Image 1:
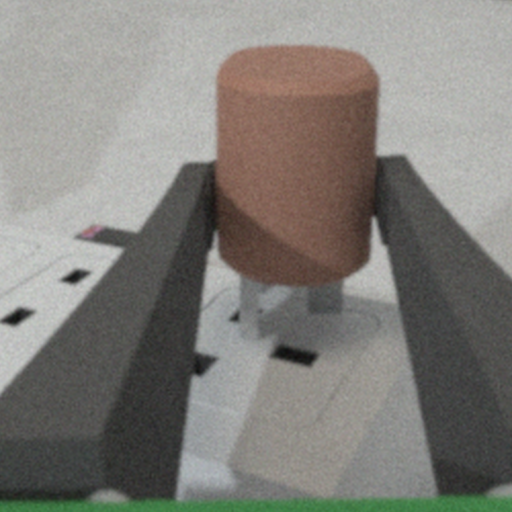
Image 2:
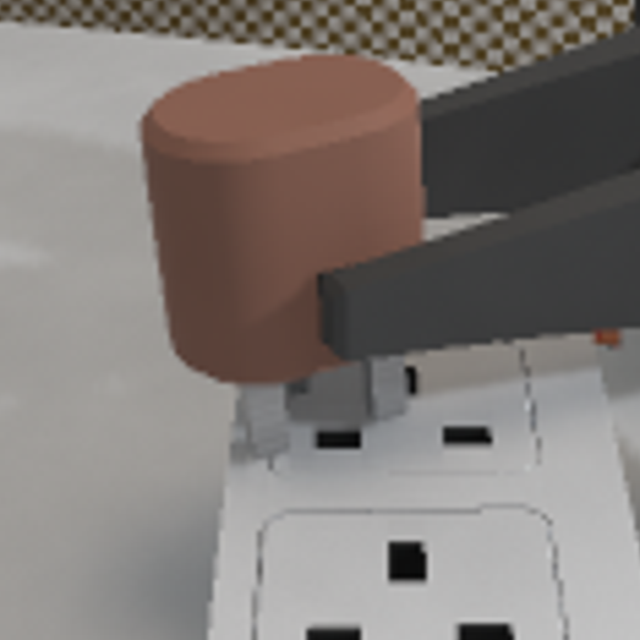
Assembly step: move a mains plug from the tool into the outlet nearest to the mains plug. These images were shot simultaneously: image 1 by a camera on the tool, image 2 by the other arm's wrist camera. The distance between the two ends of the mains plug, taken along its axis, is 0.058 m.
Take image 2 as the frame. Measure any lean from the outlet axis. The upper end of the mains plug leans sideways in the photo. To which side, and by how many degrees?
Left, 2.2°
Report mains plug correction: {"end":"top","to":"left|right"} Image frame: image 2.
{"end":"top","to":"right"}
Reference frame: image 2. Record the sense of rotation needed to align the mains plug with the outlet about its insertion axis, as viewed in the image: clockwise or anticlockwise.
clockwise
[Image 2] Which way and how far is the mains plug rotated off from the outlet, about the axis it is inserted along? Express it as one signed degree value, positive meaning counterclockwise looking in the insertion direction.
+24.3°
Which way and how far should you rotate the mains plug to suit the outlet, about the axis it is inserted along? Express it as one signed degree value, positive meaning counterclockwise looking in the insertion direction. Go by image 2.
-24.3°
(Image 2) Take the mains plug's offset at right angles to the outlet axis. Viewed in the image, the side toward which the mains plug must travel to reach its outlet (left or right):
Right
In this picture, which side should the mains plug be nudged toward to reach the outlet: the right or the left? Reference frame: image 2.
It should be nudged toward the right.
